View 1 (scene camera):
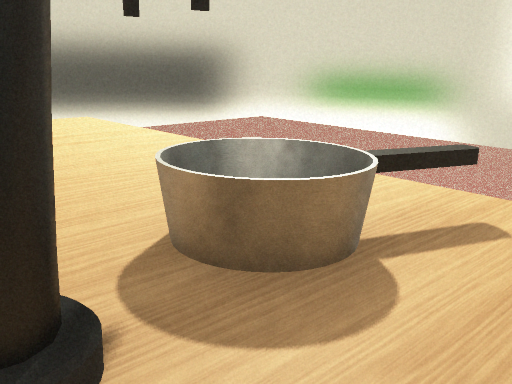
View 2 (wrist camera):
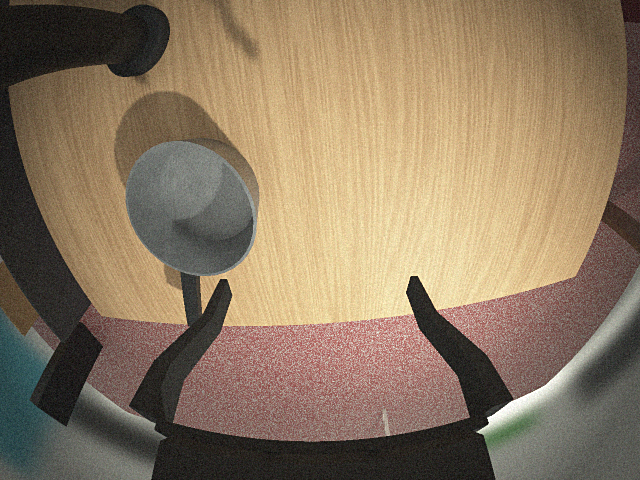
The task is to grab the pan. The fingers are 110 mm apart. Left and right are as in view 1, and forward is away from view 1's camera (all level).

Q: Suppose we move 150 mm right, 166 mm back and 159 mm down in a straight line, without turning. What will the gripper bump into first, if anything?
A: The pan
